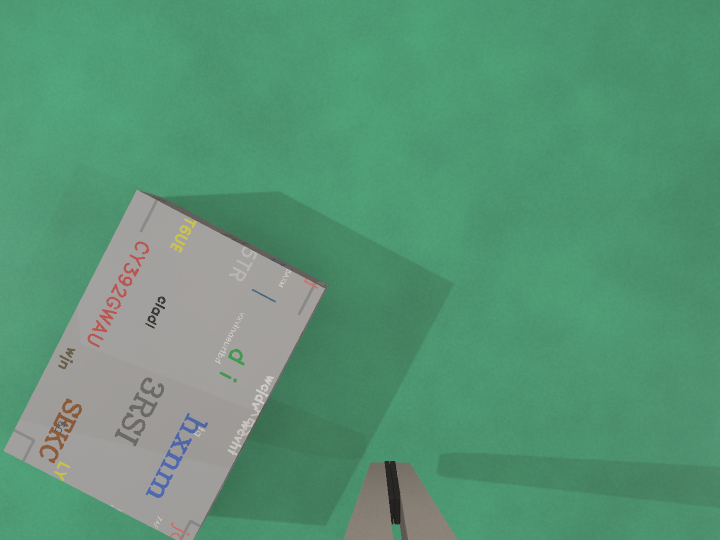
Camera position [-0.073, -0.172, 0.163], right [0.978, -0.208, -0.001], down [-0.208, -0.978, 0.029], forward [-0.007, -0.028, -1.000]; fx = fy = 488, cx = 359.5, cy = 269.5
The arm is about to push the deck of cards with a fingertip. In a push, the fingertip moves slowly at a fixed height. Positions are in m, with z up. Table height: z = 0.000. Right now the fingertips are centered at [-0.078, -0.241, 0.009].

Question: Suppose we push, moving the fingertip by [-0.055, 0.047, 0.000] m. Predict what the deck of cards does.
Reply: It slides along with almost no turn.
